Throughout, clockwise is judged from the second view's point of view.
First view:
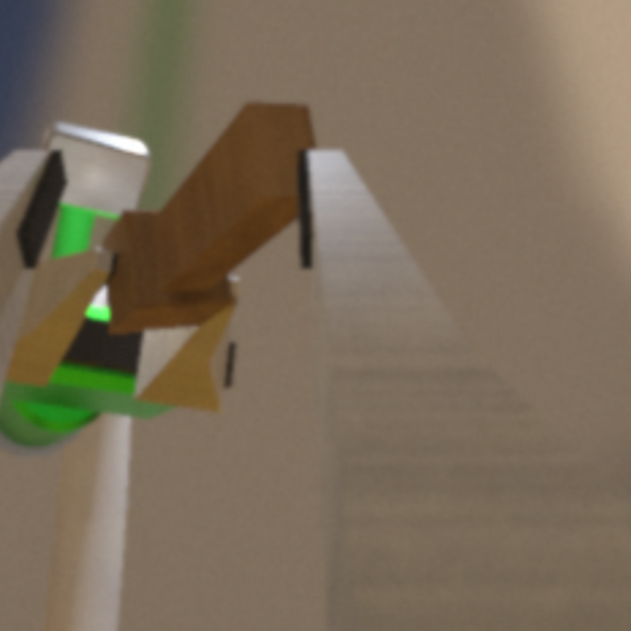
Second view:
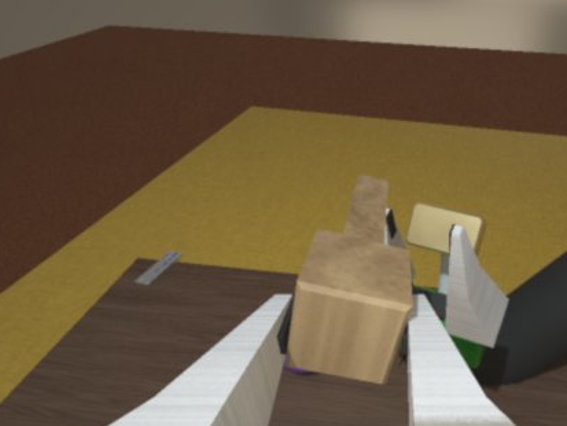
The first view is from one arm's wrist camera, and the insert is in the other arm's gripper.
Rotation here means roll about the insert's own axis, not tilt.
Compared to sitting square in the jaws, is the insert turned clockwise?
yes
